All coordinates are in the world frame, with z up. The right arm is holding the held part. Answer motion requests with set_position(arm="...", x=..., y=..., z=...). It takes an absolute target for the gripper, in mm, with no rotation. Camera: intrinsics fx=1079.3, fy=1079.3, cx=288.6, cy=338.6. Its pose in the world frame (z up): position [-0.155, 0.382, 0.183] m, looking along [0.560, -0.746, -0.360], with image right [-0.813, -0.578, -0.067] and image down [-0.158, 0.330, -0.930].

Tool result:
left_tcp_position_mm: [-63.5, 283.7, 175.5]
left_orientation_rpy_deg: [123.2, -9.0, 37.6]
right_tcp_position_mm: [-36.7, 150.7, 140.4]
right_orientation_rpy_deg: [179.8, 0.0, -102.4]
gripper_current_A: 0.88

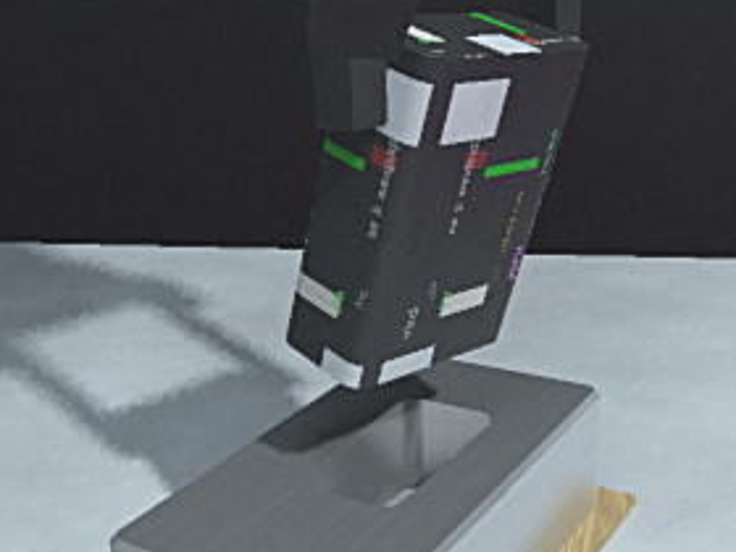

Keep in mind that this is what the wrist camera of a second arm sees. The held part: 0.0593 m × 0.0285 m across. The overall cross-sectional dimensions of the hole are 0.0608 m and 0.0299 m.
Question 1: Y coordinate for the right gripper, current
150.7 mm
